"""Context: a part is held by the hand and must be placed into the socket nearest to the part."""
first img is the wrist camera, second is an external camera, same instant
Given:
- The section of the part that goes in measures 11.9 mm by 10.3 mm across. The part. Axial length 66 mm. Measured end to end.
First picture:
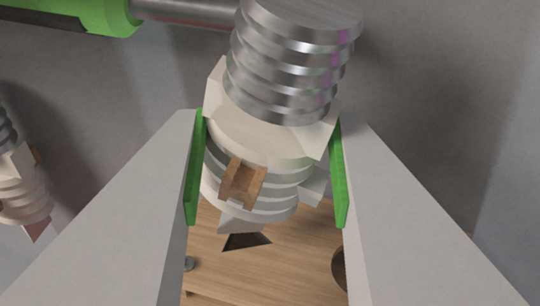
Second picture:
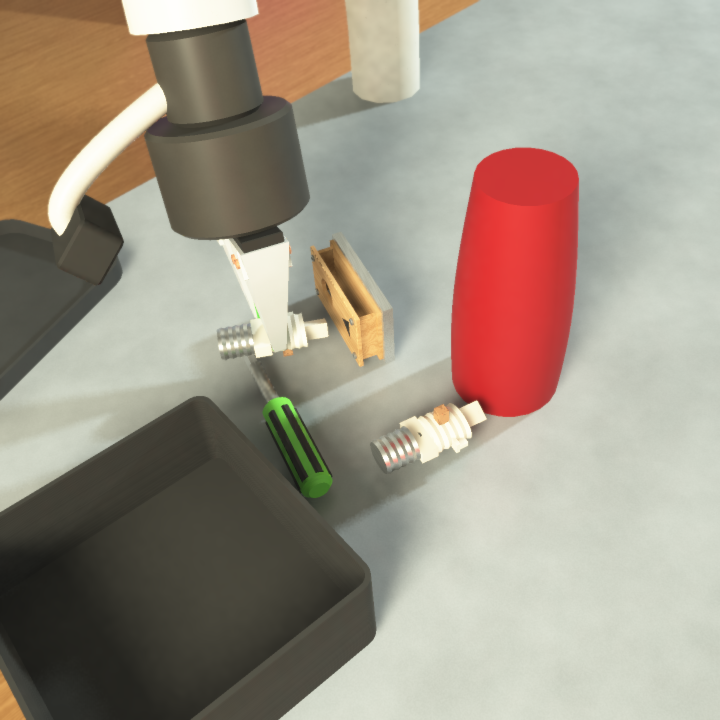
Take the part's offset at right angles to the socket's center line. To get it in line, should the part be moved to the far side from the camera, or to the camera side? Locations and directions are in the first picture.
To the far side from the camera, 5 mm.
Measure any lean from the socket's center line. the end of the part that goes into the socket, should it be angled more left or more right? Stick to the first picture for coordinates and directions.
right
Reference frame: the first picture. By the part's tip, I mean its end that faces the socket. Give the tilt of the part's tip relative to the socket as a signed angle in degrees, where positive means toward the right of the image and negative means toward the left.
-11°
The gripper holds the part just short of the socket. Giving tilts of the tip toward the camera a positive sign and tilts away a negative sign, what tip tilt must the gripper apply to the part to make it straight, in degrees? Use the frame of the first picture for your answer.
+5°
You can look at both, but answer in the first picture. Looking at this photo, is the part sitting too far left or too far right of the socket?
It's sitting too far left.
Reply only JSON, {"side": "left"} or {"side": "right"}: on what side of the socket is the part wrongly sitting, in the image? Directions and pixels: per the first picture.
{"side": "left"}
